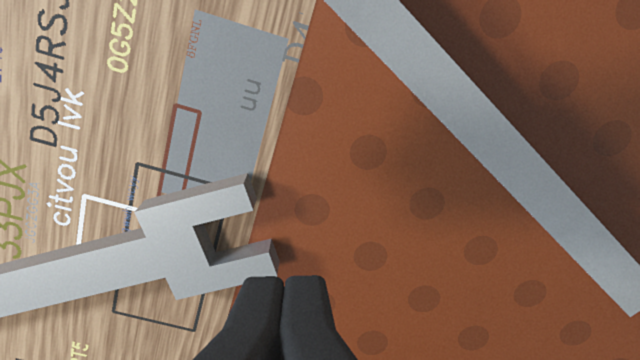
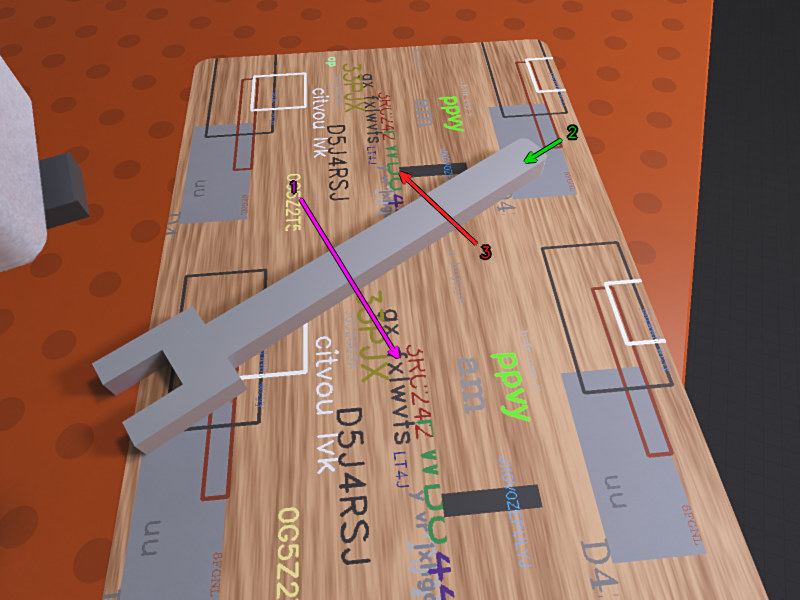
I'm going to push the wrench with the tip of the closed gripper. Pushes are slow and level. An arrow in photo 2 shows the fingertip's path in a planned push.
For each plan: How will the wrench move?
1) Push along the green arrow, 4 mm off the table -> It slides along with almost no turn.
